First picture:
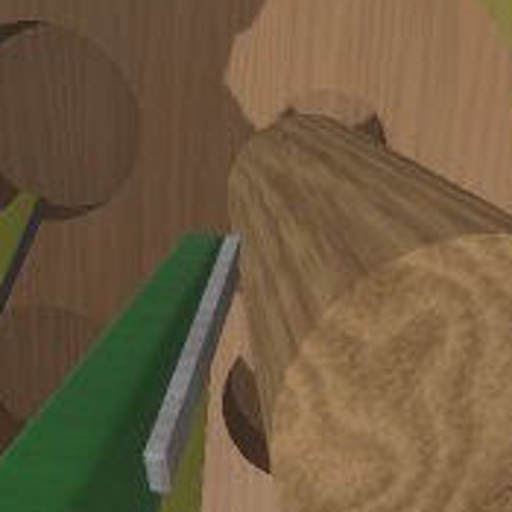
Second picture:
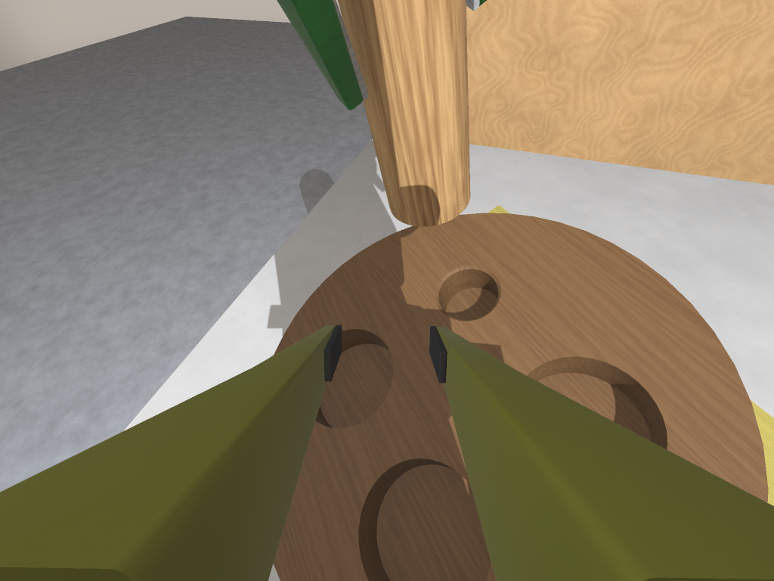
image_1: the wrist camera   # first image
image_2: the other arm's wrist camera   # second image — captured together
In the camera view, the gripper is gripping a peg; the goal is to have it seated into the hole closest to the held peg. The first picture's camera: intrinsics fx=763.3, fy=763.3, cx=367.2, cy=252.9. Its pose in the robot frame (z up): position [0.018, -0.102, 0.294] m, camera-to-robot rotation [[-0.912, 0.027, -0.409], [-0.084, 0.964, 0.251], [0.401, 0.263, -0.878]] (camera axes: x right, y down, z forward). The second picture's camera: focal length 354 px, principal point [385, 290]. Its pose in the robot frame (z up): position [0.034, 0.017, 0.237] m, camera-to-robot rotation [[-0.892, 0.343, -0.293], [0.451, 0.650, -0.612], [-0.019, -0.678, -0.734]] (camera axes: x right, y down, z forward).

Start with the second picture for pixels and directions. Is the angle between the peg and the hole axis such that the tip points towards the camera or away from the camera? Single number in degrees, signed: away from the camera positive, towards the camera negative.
-3
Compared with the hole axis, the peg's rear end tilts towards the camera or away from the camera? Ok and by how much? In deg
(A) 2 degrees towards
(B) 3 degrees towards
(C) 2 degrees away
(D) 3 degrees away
D
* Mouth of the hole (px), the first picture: [329, 146]
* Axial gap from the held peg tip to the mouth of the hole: 71.8 mm
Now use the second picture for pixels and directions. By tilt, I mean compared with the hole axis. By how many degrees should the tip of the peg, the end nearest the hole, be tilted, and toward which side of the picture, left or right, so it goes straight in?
8° to the right
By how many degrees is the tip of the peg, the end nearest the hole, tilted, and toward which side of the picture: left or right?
8° to the left
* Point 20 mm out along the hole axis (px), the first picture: [330, 156]
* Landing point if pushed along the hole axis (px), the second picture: [461, 297]
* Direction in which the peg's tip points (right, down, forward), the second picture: [0.20, 0.60, 0.78]
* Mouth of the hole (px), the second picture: [467, 292]
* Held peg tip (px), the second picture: [429, 198]
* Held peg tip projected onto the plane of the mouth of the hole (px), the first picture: [314, 147]
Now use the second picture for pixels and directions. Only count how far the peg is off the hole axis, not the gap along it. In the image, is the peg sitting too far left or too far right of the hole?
Left
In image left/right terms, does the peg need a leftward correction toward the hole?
No
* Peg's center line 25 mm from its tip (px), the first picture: [331, 227]
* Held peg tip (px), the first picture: [309, 195]
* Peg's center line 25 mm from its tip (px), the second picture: [420, 133]
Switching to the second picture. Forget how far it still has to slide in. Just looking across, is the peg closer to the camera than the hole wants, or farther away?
closer
